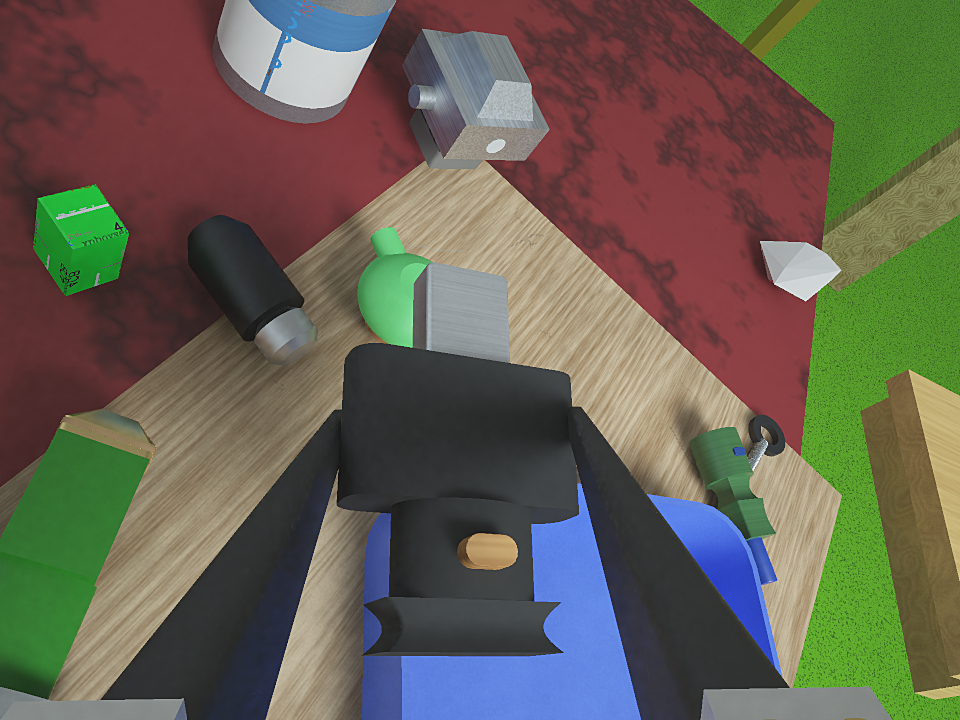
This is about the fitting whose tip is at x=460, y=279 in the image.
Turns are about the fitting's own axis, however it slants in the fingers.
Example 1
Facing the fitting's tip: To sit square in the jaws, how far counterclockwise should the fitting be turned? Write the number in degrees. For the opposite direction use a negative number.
-23
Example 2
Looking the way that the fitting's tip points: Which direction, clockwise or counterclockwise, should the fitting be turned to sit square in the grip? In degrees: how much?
23 deg counterclockwise
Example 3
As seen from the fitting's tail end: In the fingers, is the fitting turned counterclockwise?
No
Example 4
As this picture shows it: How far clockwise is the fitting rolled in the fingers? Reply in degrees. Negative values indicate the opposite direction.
23
